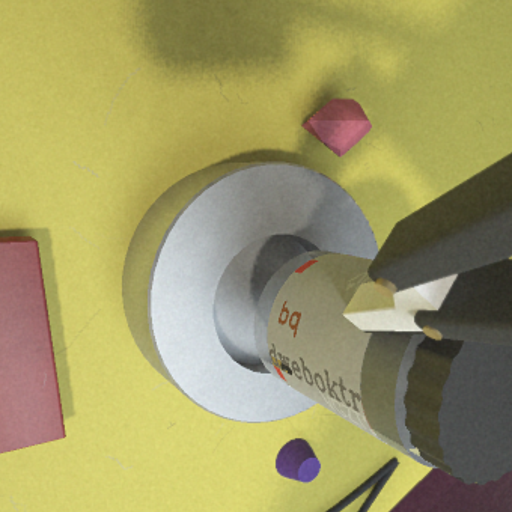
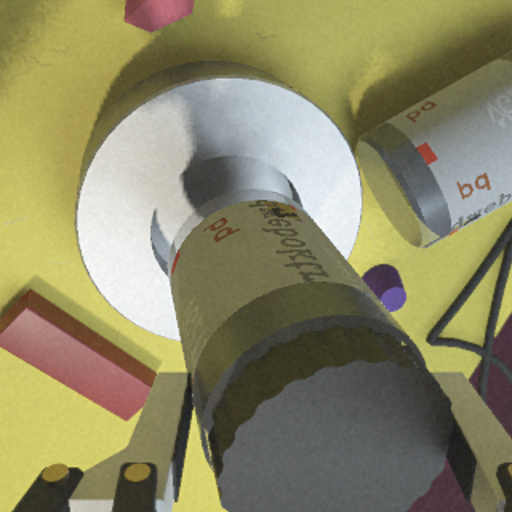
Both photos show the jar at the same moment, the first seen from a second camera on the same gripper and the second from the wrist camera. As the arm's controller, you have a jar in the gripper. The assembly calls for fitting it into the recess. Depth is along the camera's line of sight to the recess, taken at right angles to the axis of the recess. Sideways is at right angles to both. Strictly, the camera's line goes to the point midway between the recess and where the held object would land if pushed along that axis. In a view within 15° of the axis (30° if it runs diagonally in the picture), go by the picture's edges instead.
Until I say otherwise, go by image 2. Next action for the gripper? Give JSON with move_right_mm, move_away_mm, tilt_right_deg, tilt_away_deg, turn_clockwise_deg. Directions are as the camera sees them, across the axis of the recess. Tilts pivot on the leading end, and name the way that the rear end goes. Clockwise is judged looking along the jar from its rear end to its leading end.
{"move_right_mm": -0.7, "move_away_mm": -0.3, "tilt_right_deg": 0, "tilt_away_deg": 0, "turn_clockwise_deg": 0}
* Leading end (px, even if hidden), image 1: (314, 319)
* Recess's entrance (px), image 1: (280, 305)
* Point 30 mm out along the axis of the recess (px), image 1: (319, 320)
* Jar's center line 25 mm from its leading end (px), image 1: (352, 333)
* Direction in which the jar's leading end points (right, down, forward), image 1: [-0.62, -0.23, 0.75]
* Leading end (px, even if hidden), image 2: (245, 260)
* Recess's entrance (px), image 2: (229, 231)
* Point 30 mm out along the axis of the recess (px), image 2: (246, 266)
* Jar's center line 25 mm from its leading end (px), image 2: (262, 296)
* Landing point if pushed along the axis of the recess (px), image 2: (231, 231)
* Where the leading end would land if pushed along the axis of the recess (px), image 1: (282, 306)
